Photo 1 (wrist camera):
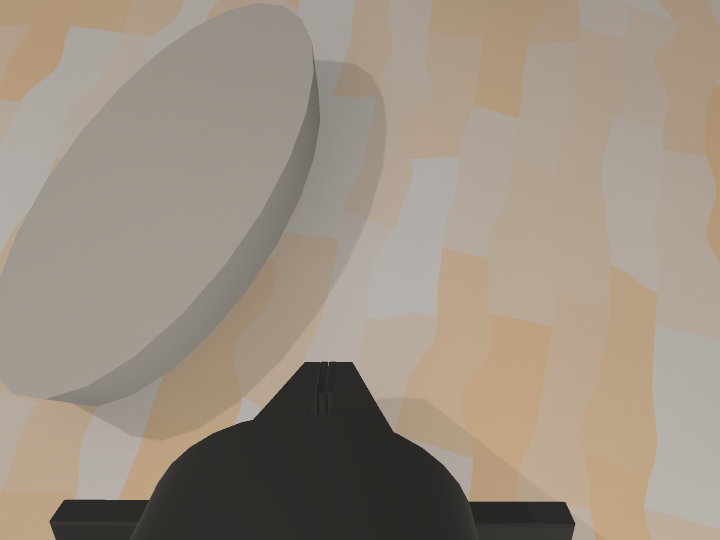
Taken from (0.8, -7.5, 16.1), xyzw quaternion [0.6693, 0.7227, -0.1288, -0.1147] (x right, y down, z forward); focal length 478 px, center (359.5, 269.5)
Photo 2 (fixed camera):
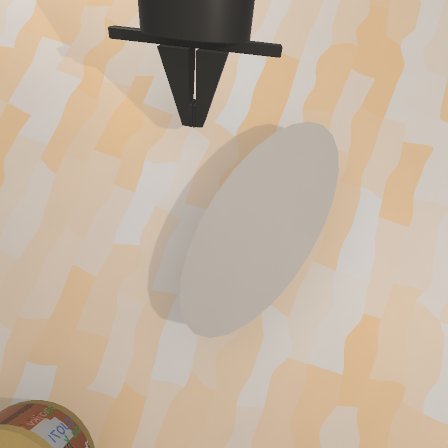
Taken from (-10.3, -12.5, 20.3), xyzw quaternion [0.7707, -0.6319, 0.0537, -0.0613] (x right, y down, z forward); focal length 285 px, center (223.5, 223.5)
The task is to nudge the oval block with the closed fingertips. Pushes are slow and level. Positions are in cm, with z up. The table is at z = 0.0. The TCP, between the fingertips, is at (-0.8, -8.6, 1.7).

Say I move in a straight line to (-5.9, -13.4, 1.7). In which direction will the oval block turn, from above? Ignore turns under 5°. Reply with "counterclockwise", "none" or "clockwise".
none

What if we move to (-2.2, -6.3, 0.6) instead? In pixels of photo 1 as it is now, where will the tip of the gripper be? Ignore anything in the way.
(404, 348)
